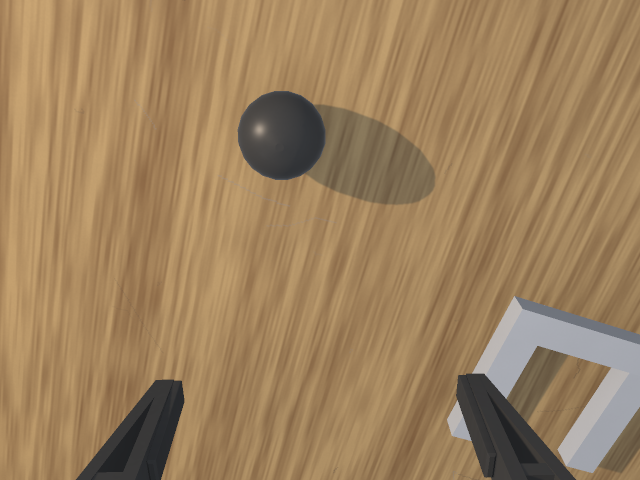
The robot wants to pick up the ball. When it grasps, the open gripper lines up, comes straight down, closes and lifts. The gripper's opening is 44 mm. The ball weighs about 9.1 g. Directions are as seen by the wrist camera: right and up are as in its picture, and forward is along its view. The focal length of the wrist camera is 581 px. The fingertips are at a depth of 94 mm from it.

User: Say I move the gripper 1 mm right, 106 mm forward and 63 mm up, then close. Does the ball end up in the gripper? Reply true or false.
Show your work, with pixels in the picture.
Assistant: Open fingertips: (257, 125) and (385, 123)
Their height above the table: 19 mm
Way in: a finger hits the ball at (254, 137).
Answer: false
